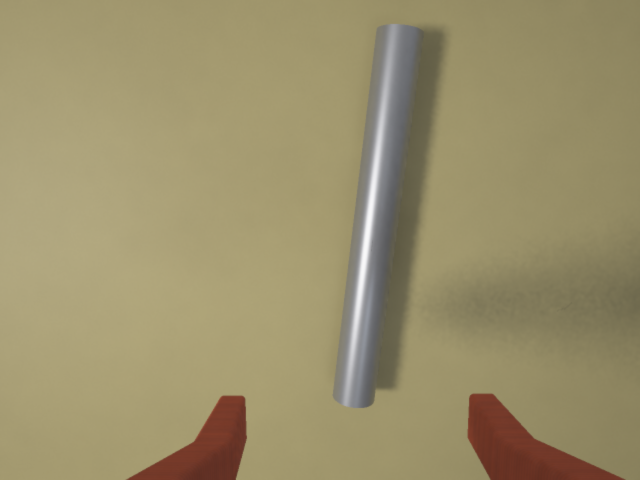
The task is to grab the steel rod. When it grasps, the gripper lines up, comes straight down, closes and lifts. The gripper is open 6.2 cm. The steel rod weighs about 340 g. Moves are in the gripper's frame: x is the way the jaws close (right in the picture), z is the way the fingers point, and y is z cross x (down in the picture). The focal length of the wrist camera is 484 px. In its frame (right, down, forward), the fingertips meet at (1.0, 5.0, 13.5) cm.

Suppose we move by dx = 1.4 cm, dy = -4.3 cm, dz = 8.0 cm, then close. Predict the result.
It's held firmly, and lifts cleanly.

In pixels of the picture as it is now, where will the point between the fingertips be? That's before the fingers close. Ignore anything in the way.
(377, 226)

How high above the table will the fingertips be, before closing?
0.7 cm
